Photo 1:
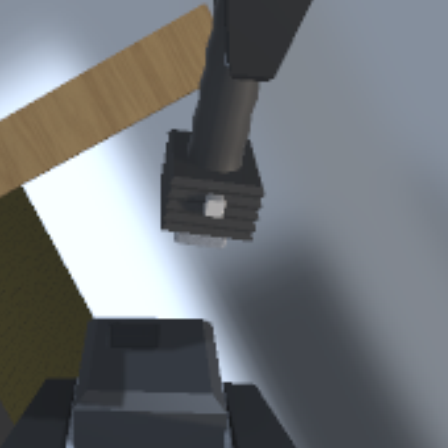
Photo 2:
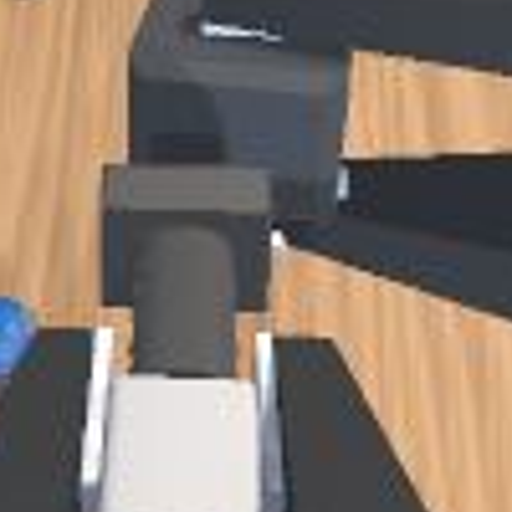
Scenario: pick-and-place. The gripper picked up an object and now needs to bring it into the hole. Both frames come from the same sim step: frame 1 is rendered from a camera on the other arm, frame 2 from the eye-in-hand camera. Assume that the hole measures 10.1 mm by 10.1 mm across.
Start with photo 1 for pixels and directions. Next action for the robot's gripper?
Tilt the object's rear end 8° left and 9° farther from the camera, pivoting on its leading end. Move the object 11.6 mm left and 3.8 mm farther from the camera. Then slide it straight in.
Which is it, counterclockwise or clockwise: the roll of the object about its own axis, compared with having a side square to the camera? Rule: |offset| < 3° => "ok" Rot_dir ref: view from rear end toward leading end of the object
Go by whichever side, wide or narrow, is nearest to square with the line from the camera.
counterclockwise
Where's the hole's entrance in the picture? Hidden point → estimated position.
(133, 334)
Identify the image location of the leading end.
(197, 233)
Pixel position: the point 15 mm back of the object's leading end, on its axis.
(214, 156)
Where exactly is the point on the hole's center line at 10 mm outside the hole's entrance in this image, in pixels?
(133, 288)
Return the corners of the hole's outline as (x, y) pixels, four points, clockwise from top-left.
(108, 321), (159, 321), (159, 348), (105, 347)
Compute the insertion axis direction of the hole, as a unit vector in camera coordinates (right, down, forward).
[0.03, 0.92, 0.38]
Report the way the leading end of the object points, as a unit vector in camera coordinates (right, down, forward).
[-0.09, 0.84, 0.54]
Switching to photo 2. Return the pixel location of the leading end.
(185, 196)
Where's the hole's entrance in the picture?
(185, 161)
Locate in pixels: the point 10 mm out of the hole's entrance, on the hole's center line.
(173, 203)
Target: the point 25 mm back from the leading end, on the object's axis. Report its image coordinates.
(183, 310)
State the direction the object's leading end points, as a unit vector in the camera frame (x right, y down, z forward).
[0.10, -0.40, 0.91]
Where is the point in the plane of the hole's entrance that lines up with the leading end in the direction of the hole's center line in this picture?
(214, 98)
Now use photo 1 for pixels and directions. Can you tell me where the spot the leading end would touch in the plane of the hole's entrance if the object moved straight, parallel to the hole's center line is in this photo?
(193, 346)
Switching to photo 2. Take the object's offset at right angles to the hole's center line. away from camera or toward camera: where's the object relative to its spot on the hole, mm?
toward camera, 12.1 mm
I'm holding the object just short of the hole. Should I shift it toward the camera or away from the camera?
I should shift it away from the camera.
